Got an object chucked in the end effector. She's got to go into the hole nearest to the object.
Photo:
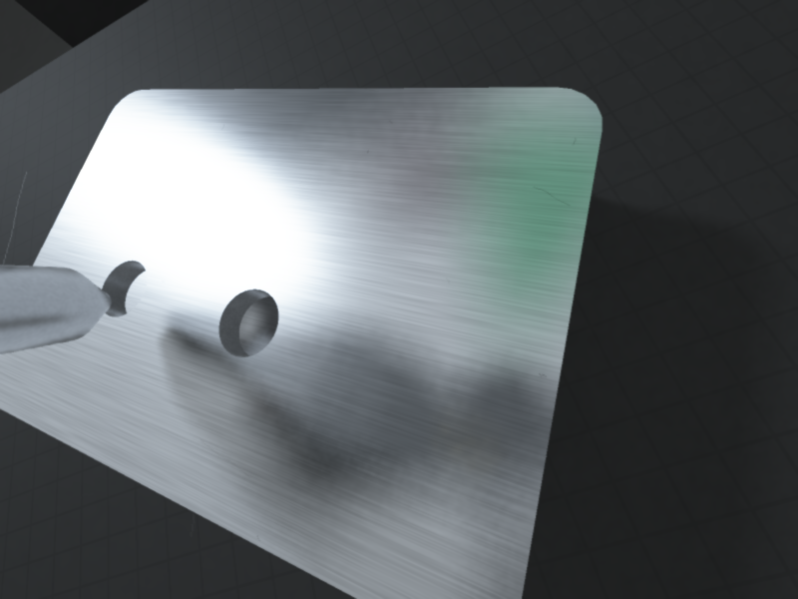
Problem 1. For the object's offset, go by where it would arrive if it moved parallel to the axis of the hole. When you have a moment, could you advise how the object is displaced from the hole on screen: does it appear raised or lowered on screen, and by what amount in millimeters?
Lowered, 5.3 mm
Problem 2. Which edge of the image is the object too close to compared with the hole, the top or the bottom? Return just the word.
bottom
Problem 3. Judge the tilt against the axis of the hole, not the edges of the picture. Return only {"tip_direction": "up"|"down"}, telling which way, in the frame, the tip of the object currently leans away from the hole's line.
{"tip_direction": "up"}
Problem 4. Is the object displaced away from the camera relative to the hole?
No
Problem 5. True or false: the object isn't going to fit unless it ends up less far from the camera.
False
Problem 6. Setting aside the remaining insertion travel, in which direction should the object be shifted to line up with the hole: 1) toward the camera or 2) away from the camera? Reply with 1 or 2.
2
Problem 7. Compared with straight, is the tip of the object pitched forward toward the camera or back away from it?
The tip is pitched back away from the camera.
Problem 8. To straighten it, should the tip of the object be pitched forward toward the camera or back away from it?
The tip should be pitched forward toward the camera.
